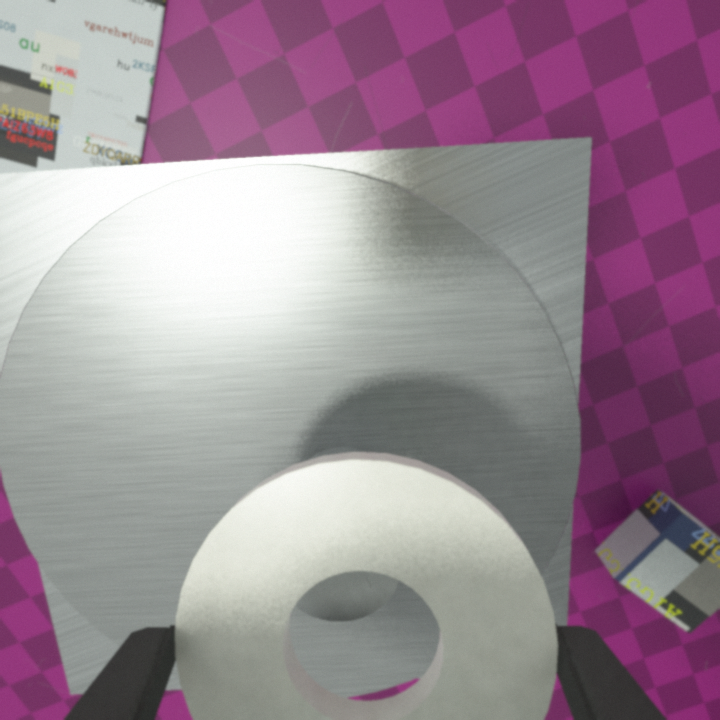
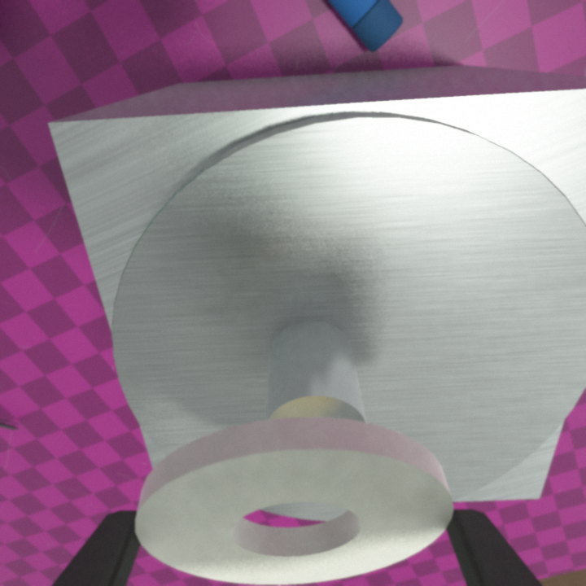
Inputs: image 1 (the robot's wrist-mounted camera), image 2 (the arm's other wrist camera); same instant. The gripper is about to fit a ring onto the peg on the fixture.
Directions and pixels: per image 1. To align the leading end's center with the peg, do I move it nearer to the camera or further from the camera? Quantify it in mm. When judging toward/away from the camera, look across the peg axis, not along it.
further, 0.9 mm
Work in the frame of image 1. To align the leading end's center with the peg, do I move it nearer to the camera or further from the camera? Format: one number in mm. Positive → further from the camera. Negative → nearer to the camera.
0.9
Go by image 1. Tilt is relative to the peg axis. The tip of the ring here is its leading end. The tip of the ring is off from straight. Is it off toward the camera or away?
away
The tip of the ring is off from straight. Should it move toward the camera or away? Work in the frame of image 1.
toward
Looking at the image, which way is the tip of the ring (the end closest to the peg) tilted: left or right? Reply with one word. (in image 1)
right
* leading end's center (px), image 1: x=364, y=628
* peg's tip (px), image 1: x=338, y=569
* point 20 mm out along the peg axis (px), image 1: x=332, y=660
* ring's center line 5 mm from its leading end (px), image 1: x=362, y=648
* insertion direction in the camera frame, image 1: [0.00, -0.27, 0.96]
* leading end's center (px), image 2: x=294, y=501
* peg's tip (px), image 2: x=315, y=435
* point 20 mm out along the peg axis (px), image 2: x=321, y=525
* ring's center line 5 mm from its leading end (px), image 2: x=296, y=530
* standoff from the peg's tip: 14.9 mm
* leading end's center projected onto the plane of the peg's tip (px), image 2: x=294, y=438
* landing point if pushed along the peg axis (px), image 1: x=363, y=565
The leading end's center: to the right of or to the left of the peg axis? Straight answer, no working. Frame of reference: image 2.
left
